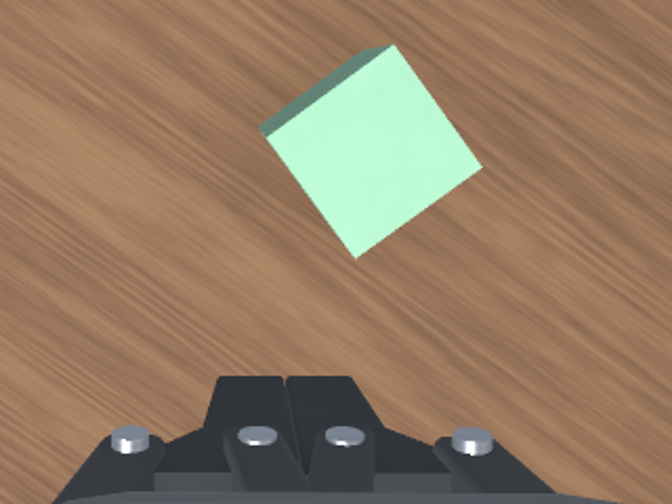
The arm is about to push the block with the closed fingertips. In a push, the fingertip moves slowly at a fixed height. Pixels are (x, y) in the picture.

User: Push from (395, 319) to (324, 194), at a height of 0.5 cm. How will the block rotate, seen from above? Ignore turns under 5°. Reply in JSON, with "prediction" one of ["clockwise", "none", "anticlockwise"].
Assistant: {"prediction": "clockwise"}
